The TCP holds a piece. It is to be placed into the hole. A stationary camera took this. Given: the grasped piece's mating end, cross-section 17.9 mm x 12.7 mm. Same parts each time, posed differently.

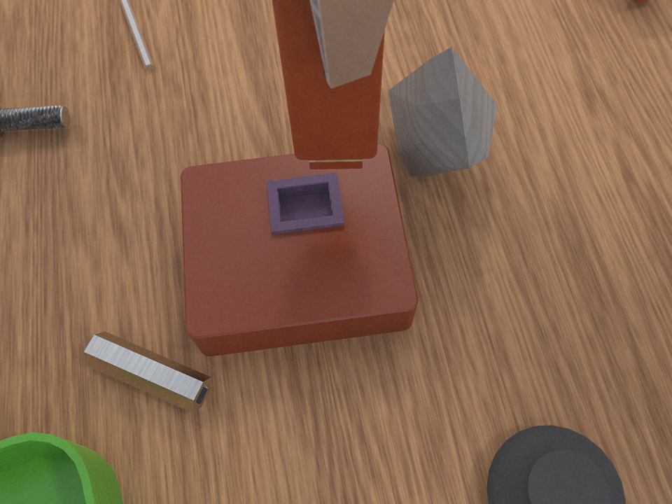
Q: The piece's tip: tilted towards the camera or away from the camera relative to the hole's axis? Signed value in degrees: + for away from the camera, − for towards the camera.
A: 0
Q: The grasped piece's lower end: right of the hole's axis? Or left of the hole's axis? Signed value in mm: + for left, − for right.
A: -13

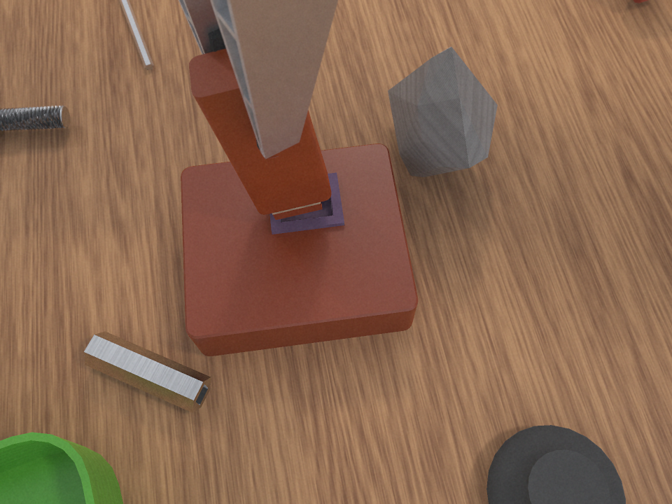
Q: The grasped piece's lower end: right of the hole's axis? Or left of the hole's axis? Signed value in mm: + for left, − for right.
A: 3

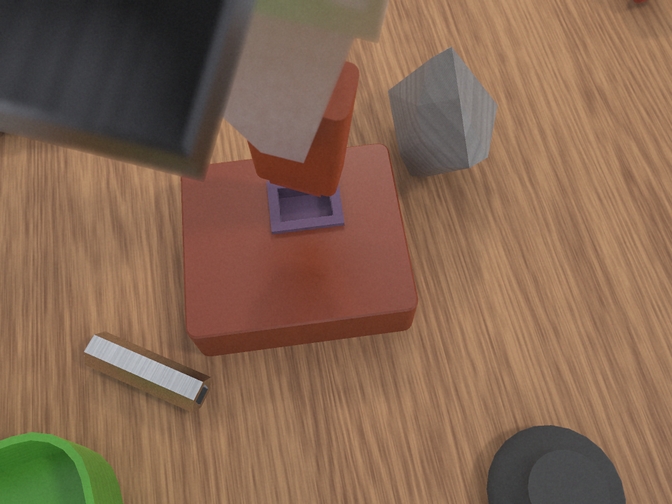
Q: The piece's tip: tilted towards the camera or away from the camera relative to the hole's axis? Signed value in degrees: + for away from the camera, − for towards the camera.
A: 16

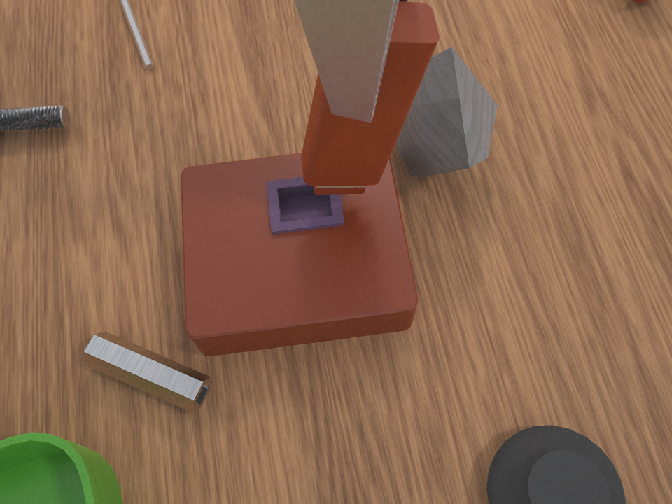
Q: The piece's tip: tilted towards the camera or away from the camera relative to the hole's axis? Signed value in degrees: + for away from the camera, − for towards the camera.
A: -1
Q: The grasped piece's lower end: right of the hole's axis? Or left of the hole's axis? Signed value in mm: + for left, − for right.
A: -13

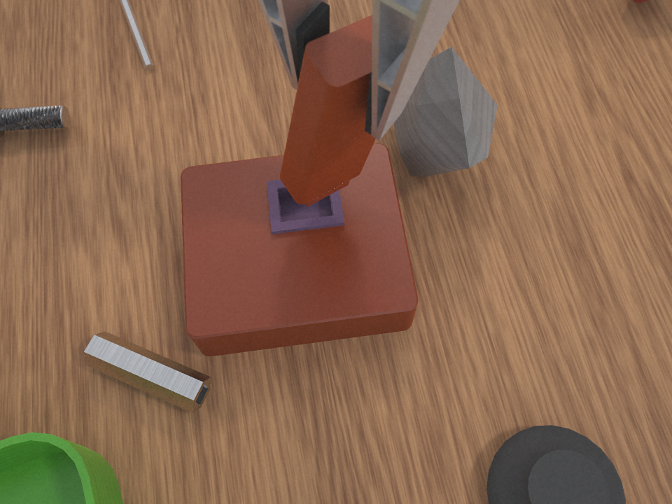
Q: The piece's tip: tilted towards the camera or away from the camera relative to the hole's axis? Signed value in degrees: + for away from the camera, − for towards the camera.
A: 5
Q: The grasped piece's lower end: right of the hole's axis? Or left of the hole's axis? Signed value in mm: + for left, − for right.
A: -6

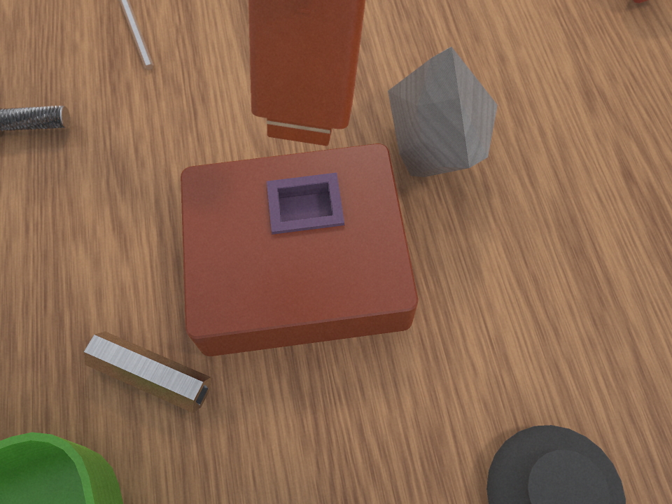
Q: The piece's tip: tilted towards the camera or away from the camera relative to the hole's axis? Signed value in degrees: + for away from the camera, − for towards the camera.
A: -13
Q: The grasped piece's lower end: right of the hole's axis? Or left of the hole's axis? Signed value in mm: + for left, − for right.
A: -2

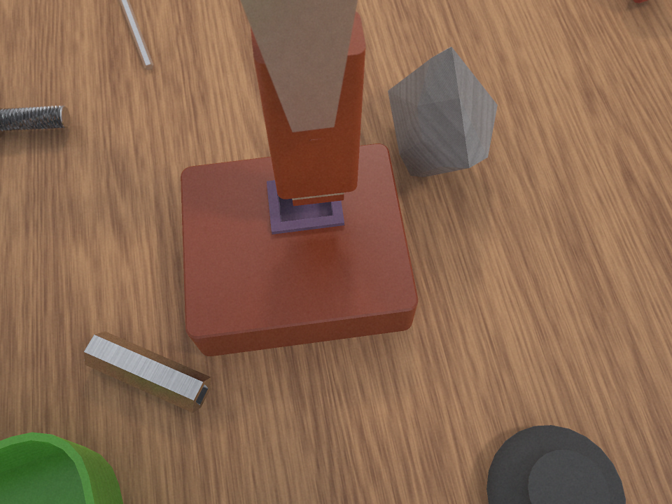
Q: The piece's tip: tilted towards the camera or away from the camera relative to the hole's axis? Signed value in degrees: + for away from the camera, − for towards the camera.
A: 1
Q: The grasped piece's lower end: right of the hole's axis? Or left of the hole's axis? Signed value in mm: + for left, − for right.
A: -5

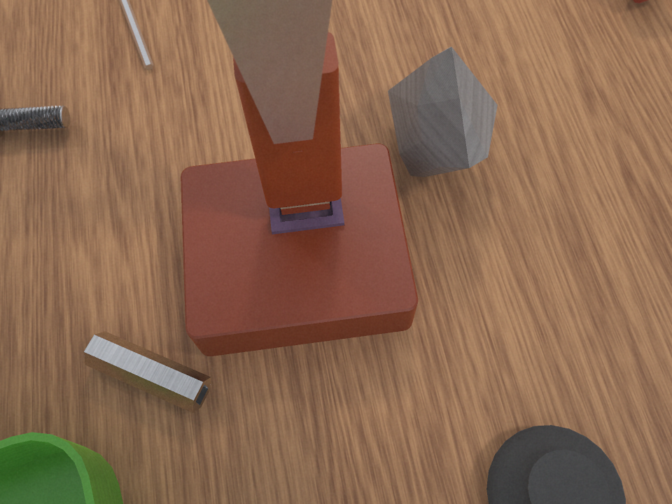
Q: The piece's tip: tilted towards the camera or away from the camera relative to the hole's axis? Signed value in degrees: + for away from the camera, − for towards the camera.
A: 0
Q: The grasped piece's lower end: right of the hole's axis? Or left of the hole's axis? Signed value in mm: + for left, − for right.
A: 0
